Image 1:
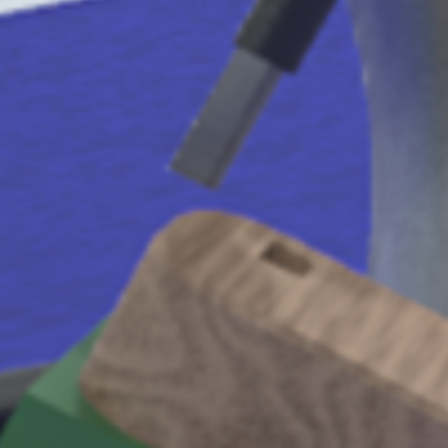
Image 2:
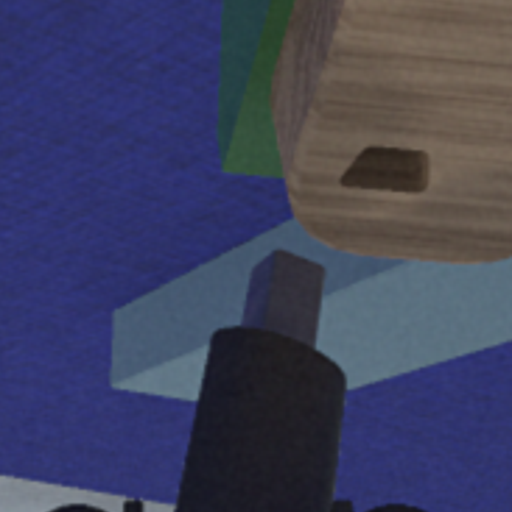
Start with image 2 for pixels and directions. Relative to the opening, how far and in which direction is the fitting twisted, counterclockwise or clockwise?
It's twisted 10° clockwise.

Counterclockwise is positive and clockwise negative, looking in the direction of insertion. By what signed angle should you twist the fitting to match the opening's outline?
+10°

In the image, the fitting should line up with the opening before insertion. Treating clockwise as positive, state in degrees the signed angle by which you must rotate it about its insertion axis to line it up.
-10°

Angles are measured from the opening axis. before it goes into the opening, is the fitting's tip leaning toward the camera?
no

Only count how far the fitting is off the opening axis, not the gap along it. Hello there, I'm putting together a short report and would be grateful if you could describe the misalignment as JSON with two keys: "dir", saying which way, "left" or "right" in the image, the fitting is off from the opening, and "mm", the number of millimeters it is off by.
{"dir": "left", "mm": 12.4}

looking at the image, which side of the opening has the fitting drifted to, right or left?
left

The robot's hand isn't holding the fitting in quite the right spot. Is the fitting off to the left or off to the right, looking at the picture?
It's off to the left.

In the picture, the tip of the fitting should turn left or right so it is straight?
left

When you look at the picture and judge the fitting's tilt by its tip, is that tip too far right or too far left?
The tip is too far right.

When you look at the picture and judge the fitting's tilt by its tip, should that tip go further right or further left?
The tip should go further left.

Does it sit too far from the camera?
Yes.
